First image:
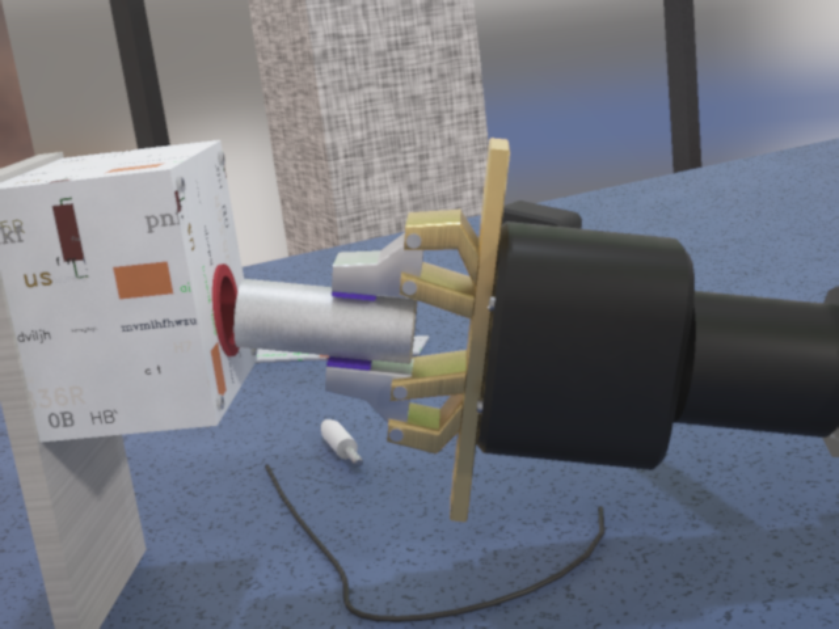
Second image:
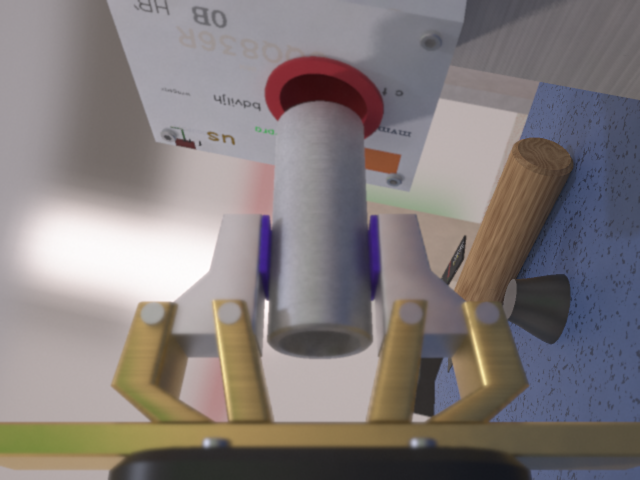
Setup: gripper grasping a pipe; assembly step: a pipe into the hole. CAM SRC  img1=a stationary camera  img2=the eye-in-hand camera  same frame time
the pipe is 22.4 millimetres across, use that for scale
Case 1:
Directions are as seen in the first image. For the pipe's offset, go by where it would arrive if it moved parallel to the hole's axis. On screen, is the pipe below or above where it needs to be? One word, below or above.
below
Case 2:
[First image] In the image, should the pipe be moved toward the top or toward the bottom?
Top
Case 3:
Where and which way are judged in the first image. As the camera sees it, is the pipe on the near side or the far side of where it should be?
the near side
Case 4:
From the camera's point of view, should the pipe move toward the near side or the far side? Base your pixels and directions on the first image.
Toward the far side.
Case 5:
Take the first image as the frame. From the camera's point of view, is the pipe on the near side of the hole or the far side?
The near side.
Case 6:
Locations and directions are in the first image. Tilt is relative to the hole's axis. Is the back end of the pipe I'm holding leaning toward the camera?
No.
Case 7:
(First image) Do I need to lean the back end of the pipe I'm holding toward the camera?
Yes.
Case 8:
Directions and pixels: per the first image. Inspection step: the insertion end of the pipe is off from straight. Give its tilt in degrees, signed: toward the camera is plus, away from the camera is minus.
4°
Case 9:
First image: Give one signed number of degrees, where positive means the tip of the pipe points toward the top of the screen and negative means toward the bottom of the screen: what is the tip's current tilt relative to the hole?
11
